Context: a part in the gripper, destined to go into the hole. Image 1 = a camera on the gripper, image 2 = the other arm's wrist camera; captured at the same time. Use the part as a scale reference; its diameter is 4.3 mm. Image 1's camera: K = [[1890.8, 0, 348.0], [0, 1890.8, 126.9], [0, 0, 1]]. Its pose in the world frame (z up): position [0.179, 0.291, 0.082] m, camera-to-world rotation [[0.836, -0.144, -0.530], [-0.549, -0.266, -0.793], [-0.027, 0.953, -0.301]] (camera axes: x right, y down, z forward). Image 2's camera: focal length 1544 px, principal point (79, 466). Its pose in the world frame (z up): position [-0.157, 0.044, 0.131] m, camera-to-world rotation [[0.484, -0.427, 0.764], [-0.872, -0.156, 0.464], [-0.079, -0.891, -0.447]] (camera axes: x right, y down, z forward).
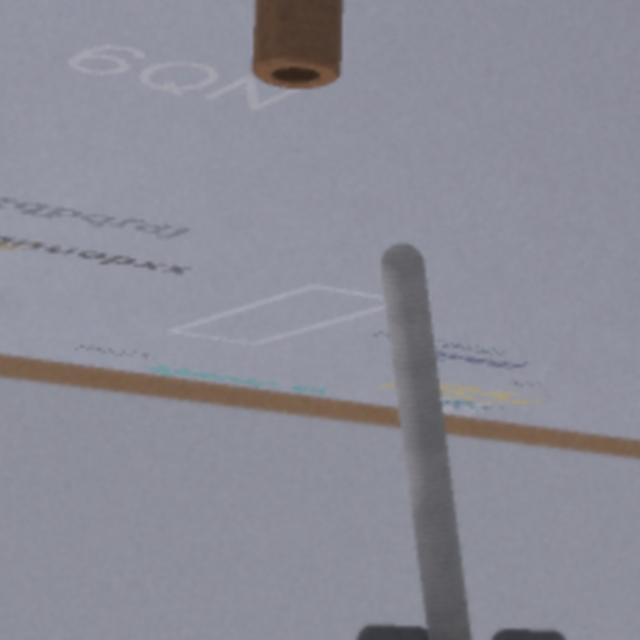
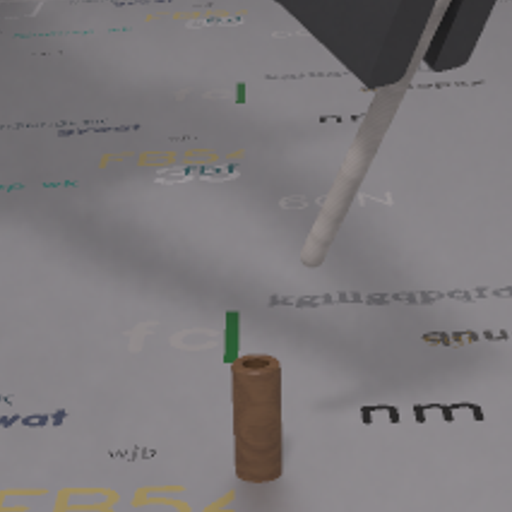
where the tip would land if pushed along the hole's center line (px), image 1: (402, 83)
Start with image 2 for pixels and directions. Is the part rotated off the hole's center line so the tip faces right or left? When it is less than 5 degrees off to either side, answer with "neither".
left
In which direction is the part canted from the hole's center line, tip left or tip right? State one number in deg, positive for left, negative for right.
+22
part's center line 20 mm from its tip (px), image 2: (351, 173)
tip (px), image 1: (399, 244)
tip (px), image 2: (307, 265)
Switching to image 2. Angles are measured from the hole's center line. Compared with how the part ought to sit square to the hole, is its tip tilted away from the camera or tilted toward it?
Away from the camera
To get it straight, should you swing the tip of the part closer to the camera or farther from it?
closer
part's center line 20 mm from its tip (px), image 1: (425, 442)
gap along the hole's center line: 16.3 mm
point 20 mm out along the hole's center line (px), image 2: (252, 256)
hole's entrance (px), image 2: (255, 362)
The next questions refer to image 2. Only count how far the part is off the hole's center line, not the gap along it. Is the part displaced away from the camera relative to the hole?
Yes
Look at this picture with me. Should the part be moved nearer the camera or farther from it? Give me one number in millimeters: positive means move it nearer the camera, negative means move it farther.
+4.6 mm
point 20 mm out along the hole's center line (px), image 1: (289, 275)
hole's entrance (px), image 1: (296, 76)
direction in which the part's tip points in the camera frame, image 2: [-0.26, 0.67, 0.69]
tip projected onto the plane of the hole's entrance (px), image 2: (309, 351)
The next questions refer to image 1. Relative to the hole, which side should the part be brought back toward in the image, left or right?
Left
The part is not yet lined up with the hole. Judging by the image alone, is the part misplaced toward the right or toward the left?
Toward the right
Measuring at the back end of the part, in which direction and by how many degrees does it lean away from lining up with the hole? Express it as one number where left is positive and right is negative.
-9°
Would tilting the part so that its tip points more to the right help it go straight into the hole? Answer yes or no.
yes
